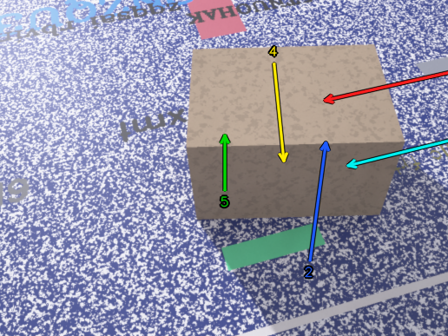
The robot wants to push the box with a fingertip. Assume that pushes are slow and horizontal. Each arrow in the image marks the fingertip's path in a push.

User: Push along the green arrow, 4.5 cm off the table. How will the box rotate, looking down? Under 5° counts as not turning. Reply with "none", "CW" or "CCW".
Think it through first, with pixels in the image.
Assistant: The push goes from [224, 190] to [224, 135].
In the image, it goes mostly up.
The center of mass is at [285, 131]. Projected to the push's height, it's at [287, 103].
The push's line passes left of the center of mass.
Pushing up, left of the center of mass, turns it clockwise.
Answer: CW
